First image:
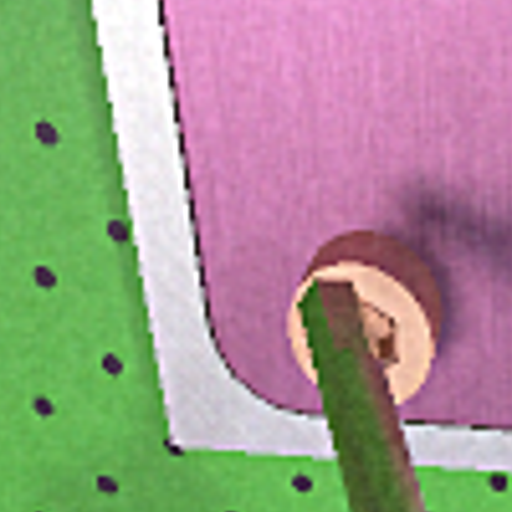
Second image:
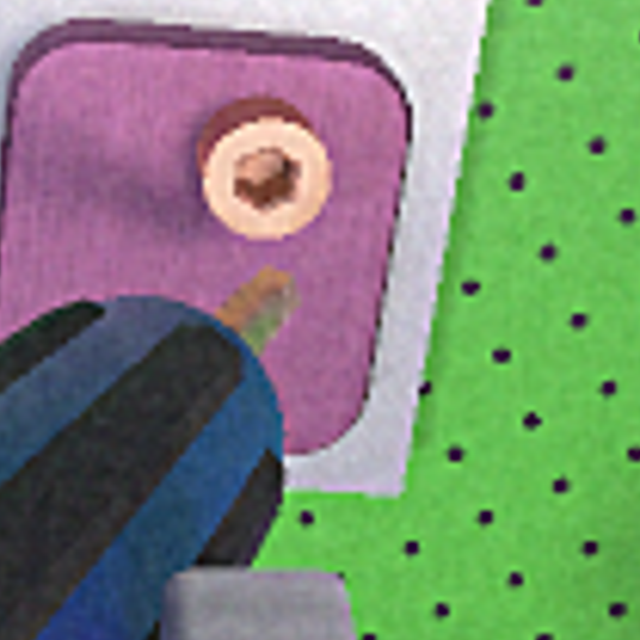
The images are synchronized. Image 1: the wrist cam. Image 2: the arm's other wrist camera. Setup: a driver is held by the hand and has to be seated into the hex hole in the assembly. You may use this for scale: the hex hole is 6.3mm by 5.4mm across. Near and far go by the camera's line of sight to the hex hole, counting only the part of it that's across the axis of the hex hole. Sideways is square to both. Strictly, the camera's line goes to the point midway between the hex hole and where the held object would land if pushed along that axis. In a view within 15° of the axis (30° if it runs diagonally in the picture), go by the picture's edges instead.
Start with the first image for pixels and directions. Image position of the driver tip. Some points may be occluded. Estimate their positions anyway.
[330, 303]
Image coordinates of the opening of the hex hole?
[360, 338]
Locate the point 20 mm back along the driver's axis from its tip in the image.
[374, 461]
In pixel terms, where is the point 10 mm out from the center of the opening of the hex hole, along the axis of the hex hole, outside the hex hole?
[343, 385]
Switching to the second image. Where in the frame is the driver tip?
[273, 293]
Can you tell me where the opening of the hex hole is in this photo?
[267, 179]
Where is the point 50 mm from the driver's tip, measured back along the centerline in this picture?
[181, 392]
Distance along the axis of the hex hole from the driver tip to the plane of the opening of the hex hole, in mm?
11.8 mm
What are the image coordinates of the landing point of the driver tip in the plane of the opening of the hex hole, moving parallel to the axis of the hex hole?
[257, 247]
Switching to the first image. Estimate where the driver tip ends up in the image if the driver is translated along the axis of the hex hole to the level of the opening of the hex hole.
[352, 250]
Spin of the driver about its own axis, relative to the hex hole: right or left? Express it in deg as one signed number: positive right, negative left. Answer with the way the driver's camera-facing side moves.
-21.2
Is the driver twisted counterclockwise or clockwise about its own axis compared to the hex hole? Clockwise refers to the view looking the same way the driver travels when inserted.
counterclockwise
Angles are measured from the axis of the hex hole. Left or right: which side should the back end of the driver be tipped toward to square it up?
Left
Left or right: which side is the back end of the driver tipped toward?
Right
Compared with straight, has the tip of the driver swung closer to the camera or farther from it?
closer
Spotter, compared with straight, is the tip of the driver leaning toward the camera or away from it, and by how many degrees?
Toward the camera, 4.1°
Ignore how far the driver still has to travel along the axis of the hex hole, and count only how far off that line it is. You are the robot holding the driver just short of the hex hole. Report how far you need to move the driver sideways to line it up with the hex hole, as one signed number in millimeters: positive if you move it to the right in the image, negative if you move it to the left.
+3.3 mm
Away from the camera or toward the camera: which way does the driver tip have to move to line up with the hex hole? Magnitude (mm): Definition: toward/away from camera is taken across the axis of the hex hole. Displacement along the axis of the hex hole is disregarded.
away, 6.9 mm
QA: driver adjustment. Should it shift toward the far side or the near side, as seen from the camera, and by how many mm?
Far side, 6.9 mm
